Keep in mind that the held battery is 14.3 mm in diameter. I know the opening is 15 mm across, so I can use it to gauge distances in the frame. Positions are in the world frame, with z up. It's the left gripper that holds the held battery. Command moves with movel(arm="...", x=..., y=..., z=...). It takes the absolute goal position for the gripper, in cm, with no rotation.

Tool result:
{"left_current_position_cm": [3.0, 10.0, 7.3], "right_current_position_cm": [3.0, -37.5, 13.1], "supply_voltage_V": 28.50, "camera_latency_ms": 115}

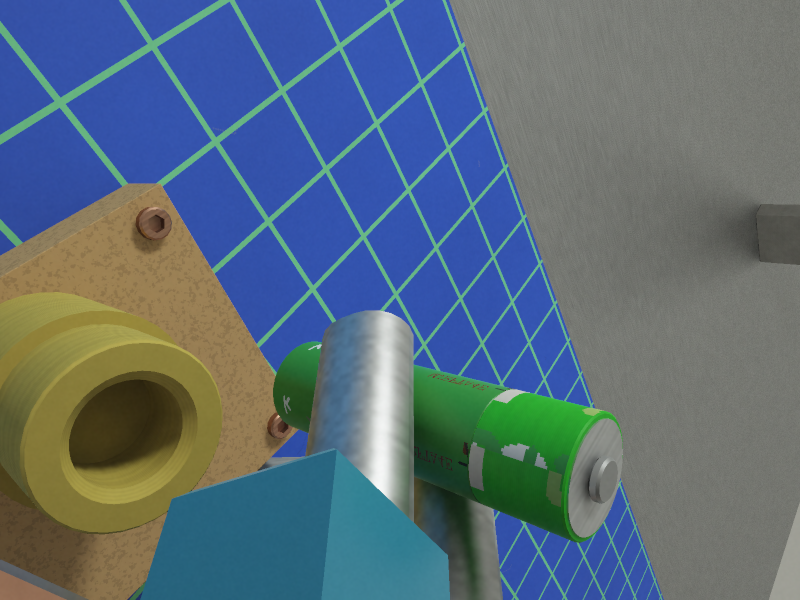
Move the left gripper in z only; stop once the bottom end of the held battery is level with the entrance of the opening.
movel(arm="left", x=3.0, y=10.0, z=7.1)
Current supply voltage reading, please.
28.50 V
